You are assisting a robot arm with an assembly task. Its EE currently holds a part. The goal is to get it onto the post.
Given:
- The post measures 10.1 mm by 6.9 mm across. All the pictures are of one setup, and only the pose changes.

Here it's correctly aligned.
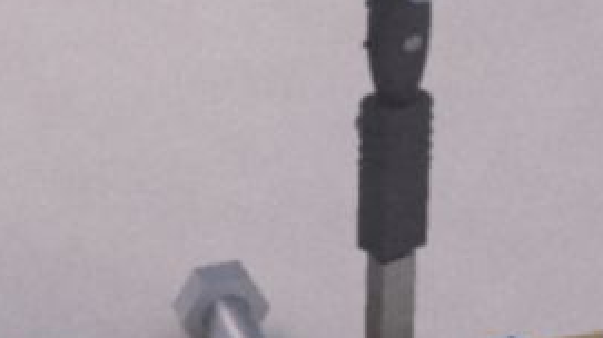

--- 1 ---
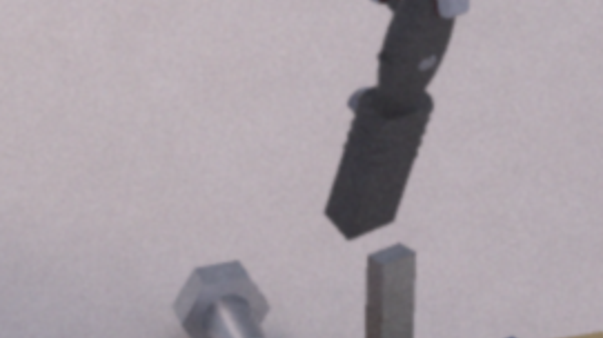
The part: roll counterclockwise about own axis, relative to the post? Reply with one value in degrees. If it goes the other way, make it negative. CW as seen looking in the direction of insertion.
1
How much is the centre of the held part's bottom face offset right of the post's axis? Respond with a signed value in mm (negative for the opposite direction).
-8.3
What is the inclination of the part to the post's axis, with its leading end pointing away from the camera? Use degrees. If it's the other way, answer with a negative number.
19
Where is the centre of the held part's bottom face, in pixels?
[358, 217]
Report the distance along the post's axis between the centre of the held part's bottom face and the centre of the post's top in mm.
13.4 mm

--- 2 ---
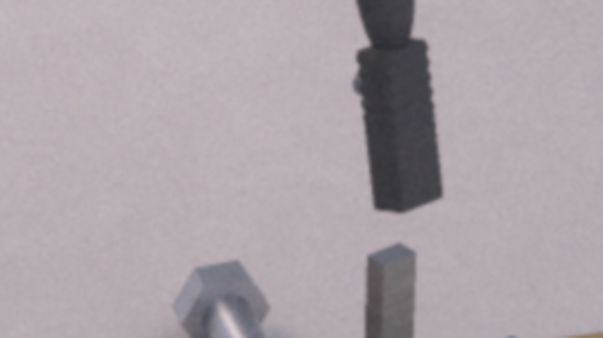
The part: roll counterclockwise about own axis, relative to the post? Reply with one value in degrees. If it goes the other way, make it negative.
5
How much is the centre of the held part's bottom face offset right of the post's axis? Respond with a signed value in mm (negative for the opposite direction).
3.8
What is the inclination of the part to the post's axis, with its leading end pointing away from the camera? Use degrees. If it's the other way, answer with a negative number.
-12
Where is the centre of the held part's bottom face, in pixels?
[408, 203]
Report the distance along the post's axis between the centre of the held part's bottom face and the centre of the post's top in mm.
13.4 mm

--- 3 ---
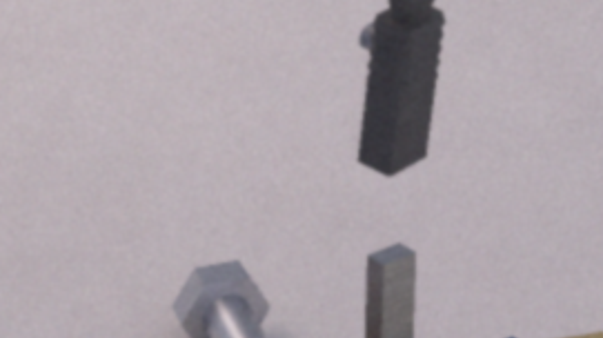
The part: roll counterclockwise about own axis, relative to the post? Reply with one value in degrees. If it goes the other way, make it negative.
11
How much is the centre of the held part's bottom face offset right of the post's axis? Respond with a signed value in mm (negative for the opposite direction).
-0.7
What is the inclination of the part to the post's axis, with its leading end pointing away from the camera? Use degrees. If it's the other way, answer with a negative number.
6
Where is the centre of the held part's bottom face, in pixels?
[392, 159]
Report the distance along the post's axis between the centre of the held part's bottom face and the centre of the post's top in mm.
24.8 mm

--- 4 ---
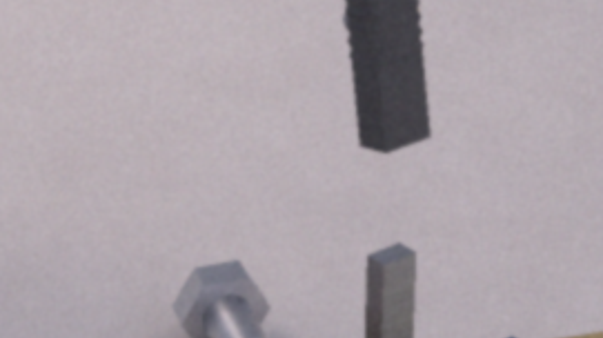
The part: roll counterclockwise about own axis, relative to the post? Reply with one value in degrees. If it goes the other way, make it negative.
0
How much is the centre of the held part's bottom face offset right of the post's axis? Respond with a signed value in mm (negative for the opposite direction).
0.0
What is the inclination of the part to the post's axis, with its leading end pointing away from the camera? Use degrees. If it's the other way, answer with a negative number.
-7
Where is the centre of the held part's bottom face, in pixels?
[395, 142]
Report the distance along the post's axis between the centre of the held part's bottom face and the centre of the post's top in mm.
30.9 mm

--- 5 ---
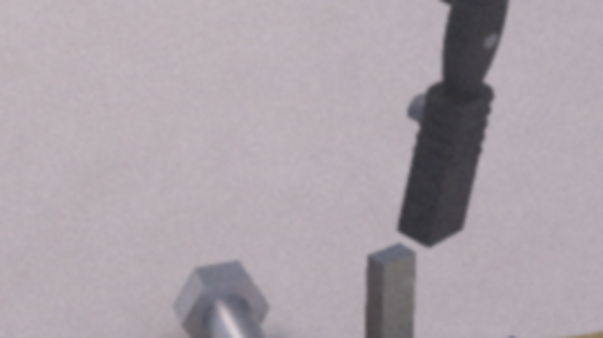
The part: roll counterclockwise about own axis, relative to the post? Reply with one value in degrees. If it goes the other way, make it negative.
12
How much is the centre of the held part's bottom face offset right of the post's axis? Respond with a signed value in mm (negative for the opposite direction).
9.2
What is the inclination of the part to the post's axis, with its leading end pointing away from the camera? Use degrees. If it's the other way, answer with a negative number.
5
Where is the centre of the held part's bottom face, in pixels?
[429, 230]
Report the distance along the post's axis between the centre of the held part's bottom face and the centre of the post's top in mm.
5.5 mm

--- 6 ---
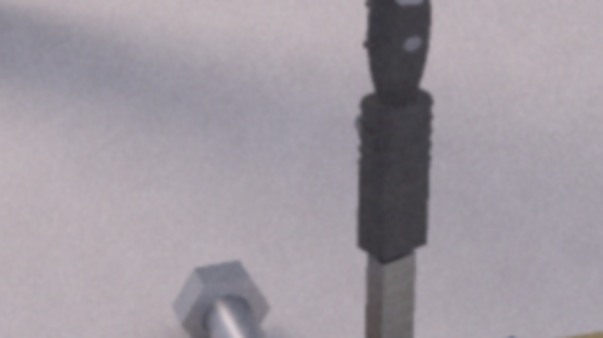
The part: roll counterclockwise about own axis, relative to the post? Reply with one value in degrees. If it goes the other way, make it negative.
0
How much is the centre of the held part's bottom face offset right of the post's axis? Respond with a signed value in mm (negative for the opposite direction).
0.0
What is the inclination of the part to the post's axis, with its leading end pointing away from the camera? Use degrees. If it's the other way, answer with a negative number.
0
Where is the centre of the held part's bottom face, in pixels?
[392, 246]
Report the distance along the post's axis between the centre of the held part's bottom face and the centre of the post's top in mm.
2.2 mm

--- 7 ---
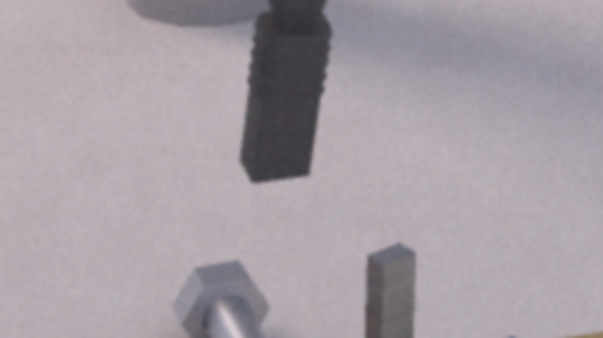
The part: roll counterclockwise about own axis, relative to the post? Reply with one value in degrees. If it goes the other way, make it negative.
-17
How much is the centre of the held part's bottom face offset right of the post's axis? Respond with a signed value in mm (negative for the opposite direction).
-28.5
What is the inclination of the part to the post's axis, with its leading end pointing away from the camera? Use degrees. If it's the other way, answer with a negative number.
8
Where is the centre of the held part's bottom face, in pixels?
[274, 168]
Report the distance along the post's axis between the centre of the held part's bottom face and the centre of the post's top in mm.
28.8 mm
